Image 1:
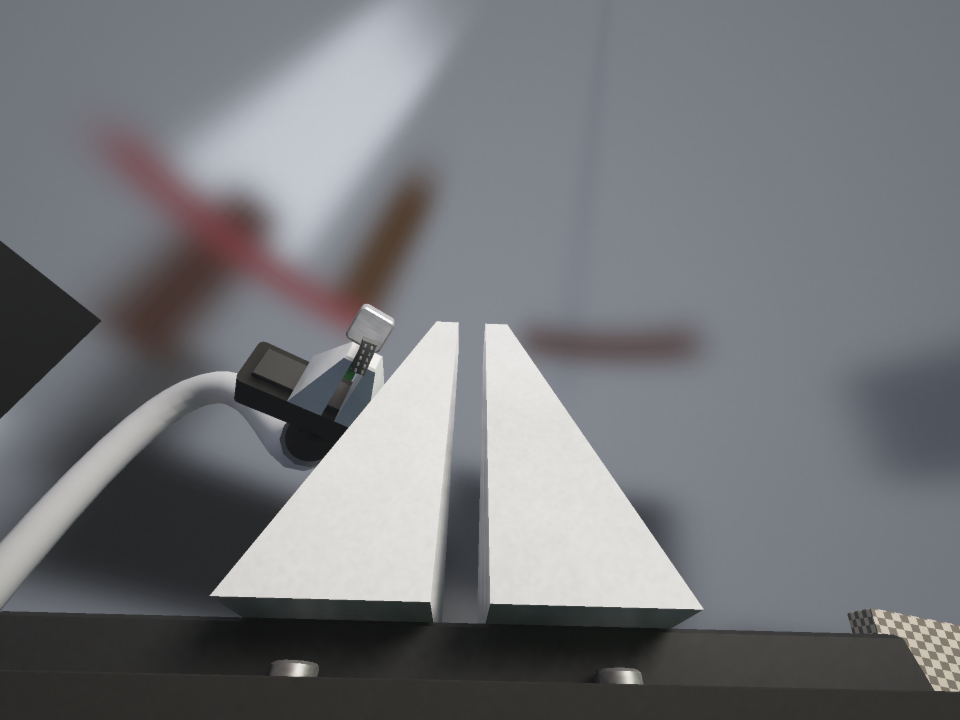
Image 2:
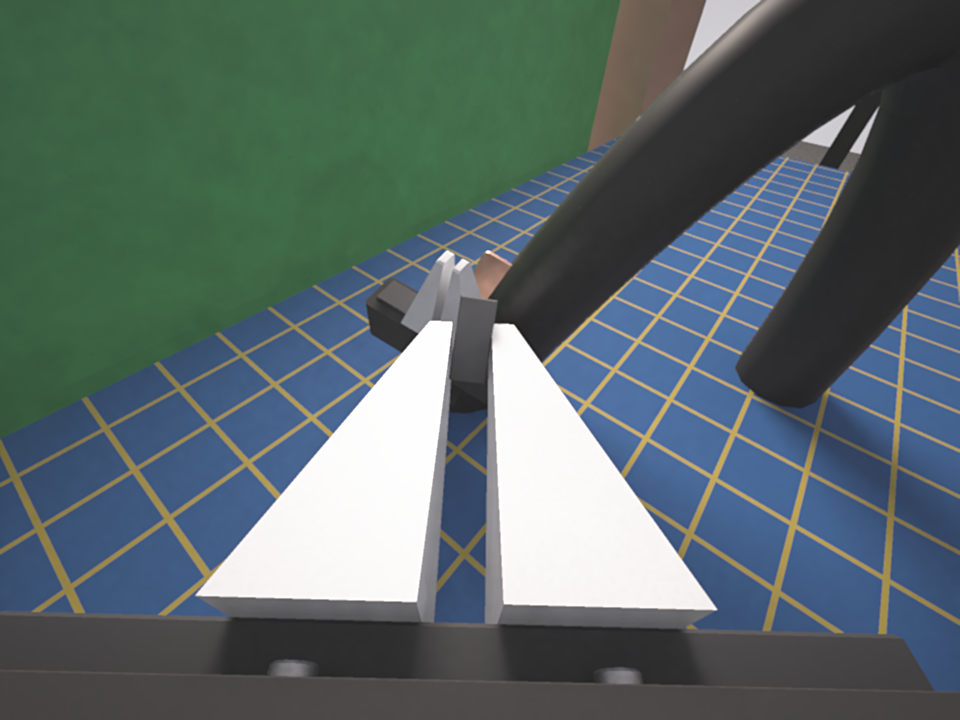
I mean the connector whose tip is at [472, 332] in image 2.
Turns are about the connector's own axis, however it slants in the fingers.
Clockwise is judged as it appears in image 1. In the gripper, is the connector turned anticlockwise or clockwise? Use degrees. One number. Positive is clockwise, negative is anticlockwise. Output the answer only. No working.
-6

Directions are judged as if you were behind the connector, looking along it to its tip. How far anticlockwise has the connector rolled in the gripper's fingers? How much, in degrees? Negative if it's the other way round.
-6
